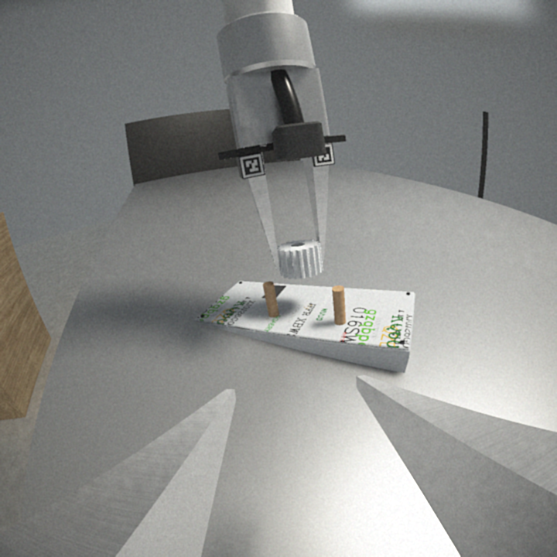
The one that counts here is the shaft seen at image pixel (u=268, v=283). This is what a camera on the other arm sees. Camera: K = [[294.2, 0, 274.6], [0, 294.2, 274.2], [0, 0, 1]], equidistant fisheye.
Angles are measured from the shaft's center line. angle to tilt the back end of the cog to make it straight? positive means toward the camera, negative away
+5°
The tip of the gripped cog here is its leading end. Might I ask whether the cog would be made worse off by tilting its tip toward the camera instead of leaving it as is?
Yes
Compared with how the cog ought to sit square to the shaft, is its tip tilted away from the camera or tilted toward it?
Toward it
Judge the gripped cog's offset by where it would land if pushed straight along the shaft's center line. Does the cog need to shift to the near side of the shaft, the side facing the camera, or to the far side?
near
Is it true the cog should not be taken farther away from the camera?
Yes
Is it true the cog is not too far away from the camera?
No
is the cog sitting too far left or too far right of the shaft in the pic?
too far right
